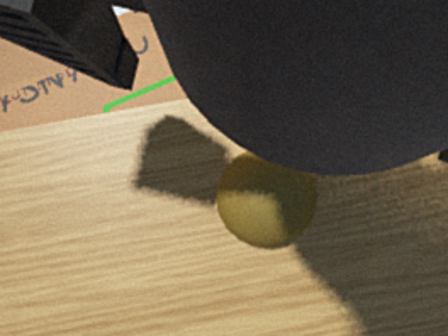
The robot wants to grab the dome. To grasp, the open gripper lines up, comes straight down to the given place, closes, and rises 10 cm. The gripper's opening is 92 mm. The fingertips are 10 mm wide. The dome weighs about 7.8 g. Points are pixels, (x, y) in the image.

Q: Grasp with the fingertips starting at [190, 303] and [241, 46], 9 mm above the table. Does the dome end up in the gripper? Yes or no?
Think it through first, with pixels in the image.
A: Way in: clear.
The fingers overlap it by 3 mm from their tips.
They only catch its edge, so the first finger pushes it aside.
Answer: No
